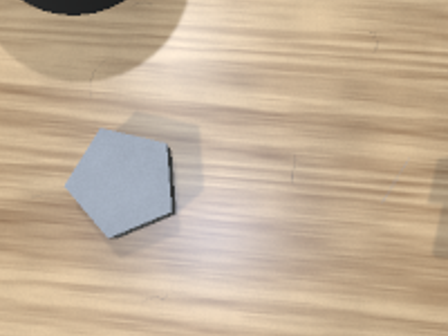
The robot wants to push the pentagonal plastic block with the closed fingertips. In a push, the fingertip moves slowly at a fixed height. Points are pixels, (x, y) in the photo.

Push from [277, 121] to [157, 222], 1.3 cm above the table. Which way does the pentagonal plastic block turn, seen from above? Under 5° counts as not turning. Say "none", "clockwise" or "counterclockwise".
clockwise
